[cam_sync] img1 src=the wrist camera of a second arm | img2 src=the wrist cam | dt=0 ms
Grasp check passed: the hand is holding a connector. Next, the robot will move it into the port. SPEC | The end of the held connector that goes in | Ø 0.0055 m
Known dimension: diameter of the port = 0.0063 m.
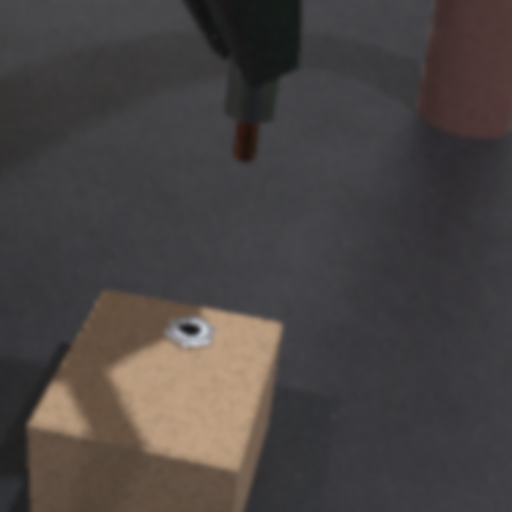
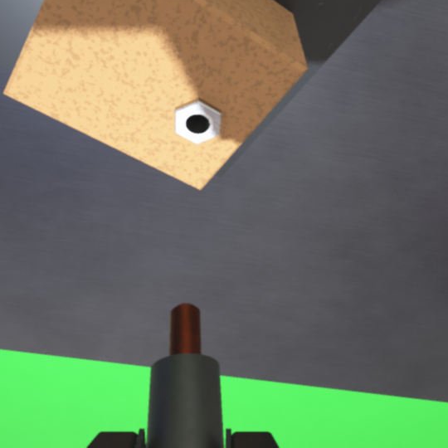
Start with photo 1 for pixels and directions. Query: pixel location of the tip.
(243,159)
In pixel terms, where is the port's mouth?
(190,329)
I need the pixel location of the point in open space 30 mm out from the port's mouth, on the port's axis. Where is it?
(199,225)
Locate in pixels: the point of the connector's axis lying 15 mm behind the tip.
(251,97)
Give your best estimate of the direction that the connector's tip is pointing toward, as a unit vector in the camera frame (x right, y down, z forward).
[-0.10, 0.84, 0.53]
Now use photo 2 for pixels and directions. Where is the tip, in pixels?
(185,308)
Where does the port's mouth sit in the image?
(197,124)
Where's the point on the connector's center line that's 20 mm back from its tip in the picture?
(185,429)
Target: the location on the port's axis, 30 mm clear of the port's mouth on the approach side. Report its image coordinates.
(188,210)
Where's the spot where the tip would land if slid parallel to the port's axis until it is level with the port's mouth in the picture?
(199,153)
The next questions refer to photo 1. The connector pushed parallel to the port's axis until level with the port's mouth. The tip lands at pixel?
(225,323)
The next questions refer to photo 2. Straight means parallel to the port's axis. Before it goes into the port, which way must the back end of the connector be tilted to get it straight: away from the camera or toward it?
The back end must be tilted 3° toward the camera.
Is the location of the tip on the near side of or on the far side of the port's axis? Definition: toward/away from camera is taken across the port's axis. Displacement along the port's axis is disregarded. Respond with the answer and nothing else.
Far side
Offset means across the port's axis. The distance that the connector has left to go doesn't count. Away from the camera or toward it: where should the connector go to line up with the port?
Toward it
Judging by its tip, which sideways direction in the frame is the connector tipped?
Left
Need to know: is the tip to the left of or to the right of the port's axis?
Right
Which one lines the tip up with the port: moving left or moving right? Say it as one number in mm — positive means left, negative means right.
1.3
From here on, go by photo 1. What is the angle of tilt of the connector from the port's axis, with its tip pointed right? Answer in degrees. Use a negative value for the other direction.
-1
